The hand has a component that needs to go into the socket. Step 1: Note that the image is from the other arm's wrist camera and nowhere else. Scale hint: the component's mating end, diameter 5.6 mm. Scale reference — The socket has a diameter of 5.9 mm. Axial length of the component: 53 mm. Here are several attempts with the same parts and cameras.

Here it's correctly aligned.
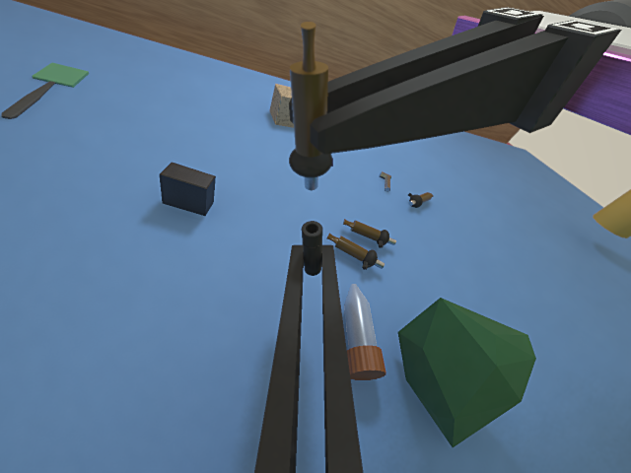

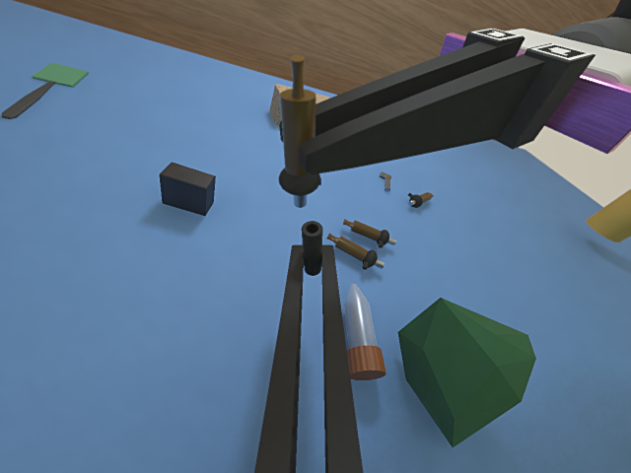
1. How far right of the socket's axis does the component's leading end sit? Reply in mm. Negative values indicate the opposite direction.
-4.9

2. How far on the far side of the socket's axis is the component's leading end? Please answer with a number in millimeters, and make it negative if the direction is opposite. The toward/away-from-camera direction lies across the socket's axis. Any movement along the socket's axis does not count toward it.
-2.6

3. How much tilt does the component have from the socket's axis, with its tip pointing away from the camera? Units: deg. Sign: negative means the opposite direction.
-4

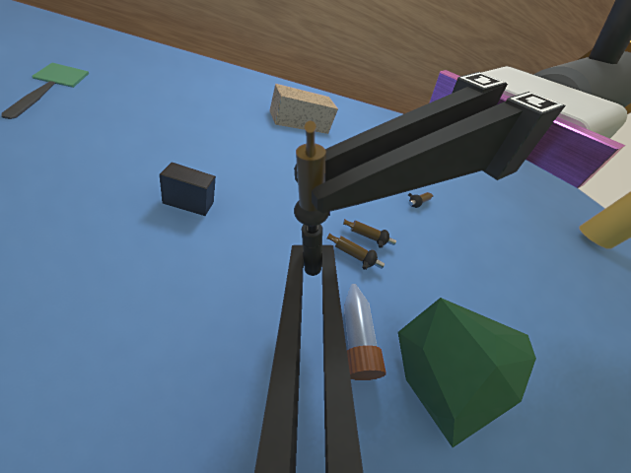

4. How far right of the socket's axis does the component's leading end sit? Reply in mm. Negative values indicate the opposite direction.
0.0

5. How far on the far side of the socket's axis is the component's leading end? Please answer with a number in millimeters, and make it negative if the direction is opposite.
-0.1

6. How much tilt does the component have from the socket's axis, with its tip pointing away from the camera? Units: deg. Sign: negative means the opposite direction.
0

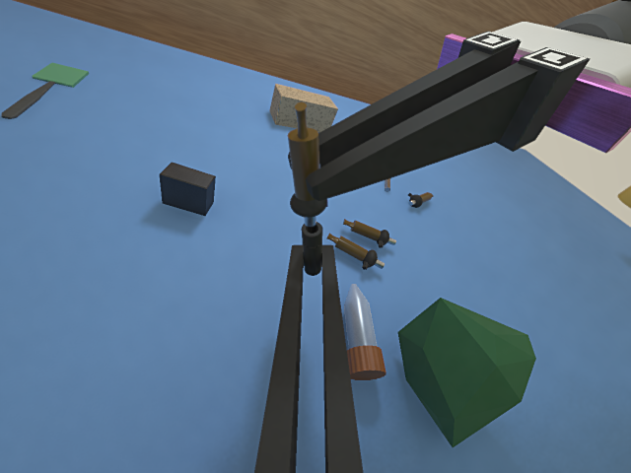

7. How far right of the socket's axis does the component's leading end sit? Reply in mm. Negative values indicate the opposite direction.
-0.8

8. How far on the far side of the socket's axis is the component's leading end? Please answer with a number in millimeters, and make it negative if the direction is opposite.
-1.2

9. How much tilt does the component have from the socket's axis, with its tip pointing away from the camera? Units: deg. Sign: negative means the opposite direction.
-5
